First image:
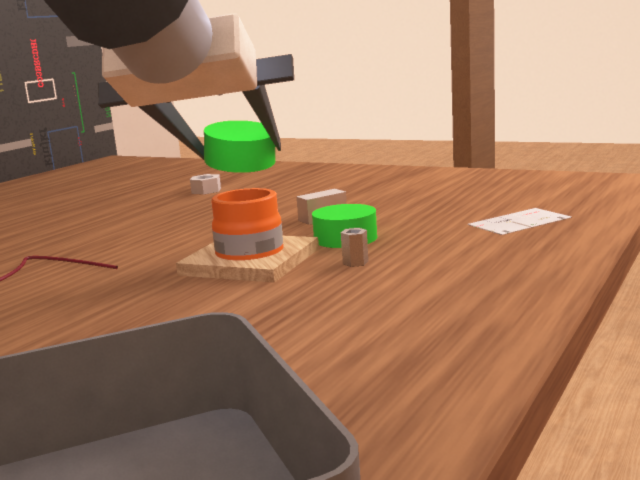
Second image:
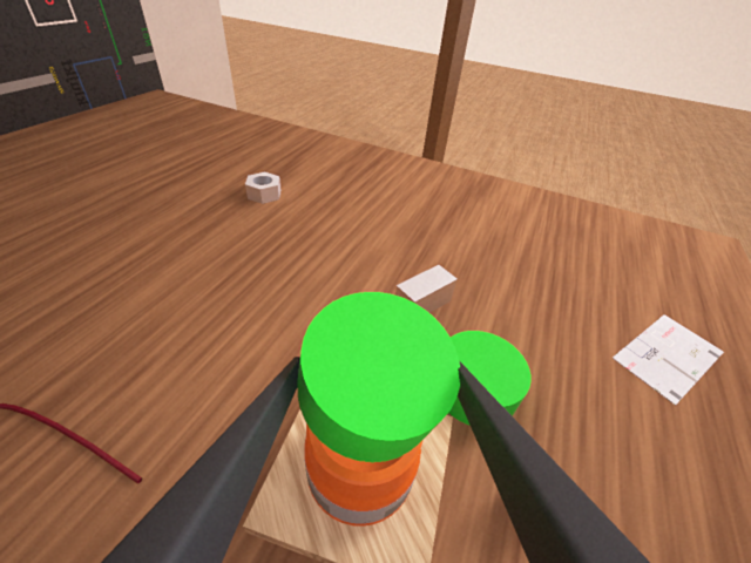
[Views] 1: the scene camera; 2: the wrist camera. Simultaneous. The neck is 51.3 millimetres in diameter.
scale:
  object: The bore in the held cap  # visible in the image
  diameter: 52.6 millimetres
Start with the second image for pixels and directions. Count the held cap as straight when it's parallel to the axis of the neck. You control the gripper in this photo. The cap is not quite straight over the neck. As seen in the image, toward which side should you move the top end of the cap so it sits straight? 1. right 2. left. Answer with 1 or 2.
2

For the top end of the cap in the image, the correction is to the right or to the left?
left

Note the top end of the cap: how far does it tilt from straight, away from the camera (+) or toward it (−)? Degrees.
-7°

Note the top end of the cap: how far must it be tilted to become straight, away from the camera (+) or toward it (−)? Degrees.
7°
